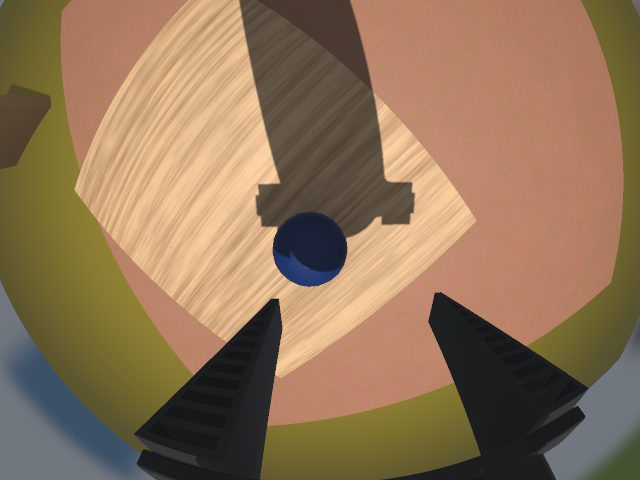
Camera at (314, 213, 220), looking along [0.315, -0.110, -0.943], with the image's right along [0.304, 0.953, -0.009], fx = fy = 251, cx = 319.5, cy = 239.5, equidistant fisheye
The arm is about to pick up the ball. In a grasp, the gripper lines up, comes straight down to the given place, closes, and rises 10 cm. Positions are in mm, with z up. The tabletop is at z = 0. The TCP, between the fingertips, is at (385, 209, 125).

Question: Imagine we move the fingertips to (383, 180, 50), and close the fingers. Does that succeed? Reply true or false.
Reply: false

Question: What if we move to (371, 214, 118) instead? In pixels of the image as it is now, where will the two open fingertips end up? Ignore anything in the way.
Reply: (282, 278) and (433, 273)

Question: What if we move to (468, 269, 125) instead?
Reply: (421, 384) and (507, 364)

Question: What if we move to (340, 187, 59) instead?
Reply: (243, 206) and (352, 203)

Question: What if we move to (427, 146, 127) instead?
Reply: (216, 383) and (332, 390)

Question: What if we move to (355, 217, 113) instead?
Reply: (277, 240) and (431, 237)

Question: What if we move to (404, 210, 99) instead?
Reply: (300, 311) and (420, 305)

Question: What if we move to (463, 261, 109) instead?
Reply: (403, 365) and (490, 349)

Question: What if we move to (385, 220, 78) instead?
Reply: (309, 265) and (421, 261)
